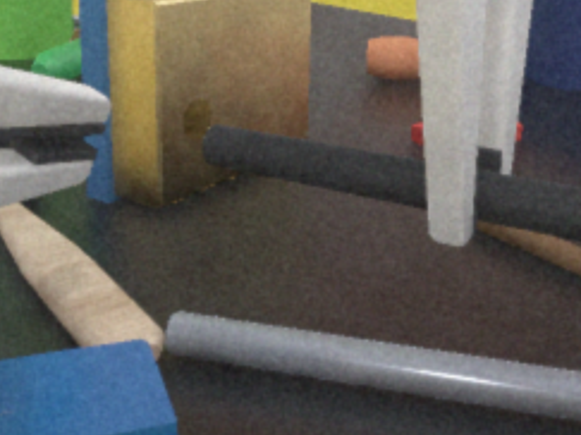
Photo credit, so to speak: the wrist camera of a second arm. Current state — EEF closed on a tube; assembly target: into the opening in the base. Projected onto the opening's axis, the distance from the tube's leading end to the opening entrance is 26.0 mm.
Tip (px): (215, 144)
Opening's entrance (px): (197, 119)
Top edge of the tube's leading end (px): (219, 124)
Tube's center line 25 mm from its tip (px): (300, 161)
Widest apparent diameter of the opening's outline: 42 px
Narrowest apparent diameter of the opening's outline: 27 px
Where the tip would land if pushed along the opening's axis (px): (139, 126)
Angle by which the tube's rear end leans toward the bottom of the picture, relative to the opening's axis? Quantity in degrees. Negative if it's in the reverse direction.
-2
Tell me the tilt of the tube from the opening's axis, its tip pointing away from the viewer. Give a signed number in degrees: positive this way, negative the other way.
-1
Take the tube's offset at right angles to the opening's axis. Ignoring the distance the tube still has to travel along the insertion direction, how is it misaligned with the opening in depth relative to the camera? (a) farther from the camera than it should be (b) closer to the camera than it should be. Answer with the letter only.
b
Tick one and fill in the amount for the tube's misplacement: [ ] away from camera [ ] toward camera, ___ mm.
Toward camera, 22 mm
